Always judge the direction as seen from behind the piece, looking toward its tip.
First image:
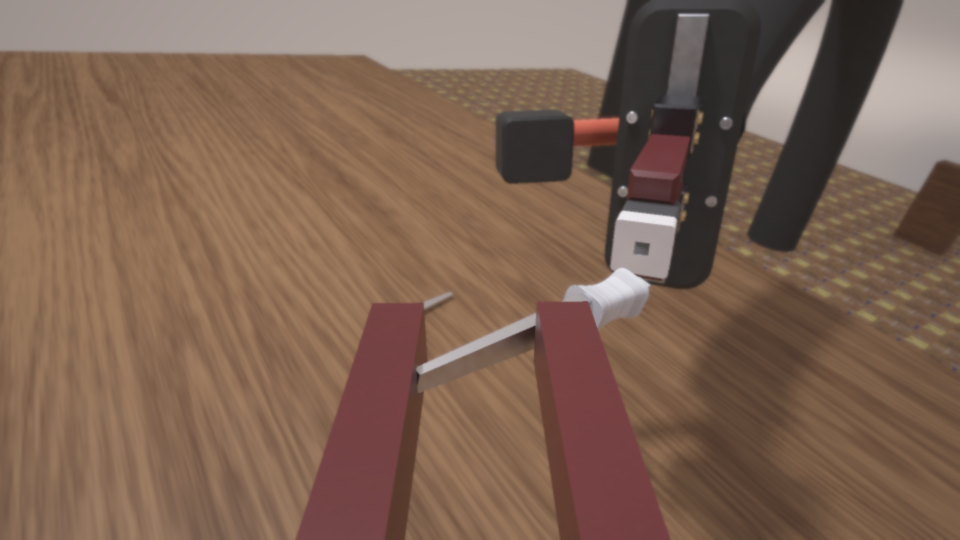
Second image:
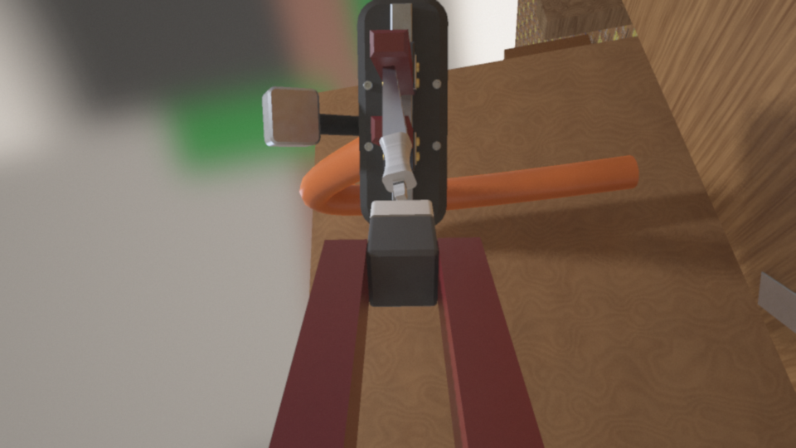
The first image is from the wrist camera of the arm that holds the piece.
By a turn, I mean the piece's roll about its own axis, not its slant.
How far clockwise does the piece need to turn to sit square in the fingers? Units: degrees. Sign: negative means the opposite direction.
-21
